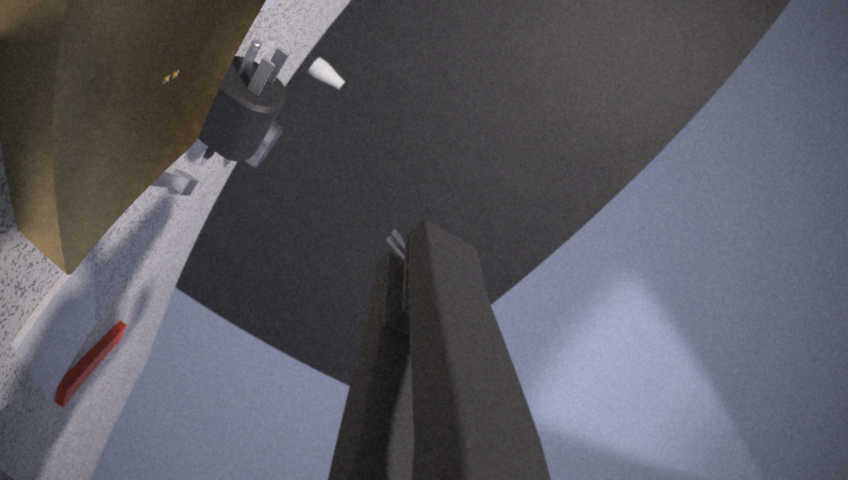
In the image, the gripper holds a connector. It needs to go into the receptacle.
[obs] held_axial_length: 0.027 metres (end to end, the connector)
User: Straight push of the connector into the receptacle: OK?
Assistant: Not yet. Tilt the connector's rear end 14° up in the image and 7° away from the camera, pivoting on its leading end. Then push it straight in.
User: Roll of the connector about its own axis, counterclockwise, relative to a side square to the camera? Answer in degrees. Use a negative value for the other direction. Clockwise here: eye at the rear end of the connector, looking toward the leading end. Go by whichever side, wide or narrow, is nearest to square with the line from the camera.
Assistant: +35
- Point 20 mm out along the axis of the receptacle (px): [230, 120]
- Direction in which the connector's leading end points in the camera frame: [-0.62, -0.75, -0.23]
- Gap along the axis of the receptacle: 68.9 mm
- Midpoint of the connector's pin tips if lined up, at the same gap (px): [390, 234]
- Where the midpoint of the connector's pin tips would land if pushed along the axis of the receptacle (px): [171, 76]
